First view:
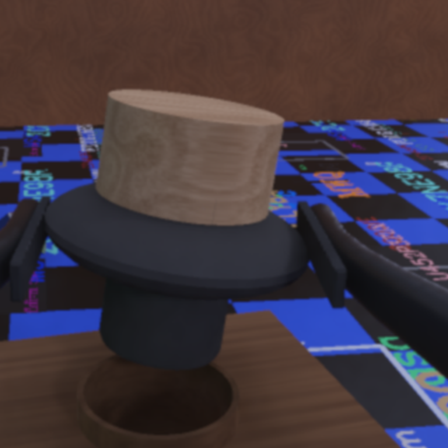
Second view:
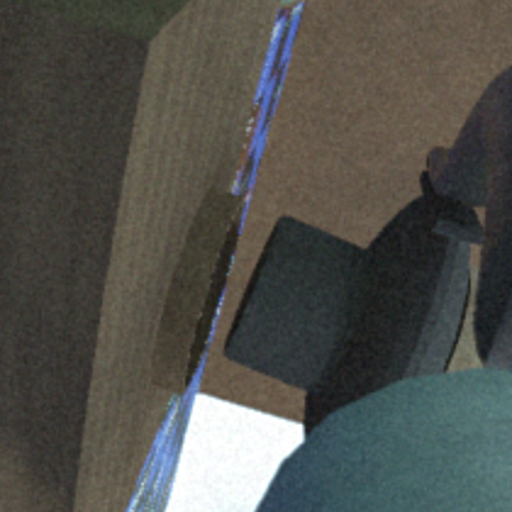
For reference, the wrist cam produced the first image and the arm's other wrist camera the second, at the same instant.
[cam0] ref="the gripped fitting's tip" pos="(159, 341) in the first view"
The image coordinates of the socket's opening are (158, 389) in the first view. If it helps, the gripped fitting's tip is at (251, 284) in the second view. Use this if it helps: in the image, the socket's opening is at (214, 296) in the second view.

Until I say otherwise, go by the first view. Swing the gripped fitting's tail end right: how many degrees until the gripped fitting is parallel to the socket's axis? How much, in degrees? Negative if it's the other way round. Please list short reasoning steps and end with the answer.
Tip at (159, 341)
50 mm back along its center line: (193, 121)
If it were straight, that would be at (163, 121)
The difference has a component of 30.3 px right
At about 4.77 px/mm, that's 30.3 / 4.77 = 6.4 mm
Its tail end leans asin(6.4 / 50) = 7° that way, so its tip points left
Answer: -7

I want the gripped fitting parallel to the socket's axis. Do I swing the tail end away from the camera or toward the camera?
Toward

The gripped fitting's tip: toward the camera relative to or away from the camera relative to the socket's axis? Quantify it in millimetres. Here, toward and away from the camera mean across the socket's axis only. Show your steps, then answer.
The first view: tip at (159, 341), socket at (158, 389)
The second view: tip at (251, 284), socket at (214, 296)
Let g be the gap along the axis, d the offset away from the first view's camera, and s the offset to the right in the first view
s ≈ 0.0 mm
In the first view it looks 10.2 mm out along the axis: 0.85 g + 0.52 d = 10.2
In the second view it looks 5.6 mm out along the axis: 1.0 g + 0.07 d + 0.02 s = 5.6
Solving: g = 4.8 mm, d = 11.8 mm
Answer: Away, 11.8 mm
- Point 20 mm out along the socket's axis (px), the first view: (159, 301)
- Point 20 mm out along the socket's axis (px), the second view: (331, 332)
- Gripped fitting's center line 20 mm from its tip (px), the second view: (355, 328)
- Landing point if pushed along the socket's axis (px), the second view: (225, 276)
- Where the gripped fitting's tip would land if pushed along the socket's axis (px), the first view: (158, 360)
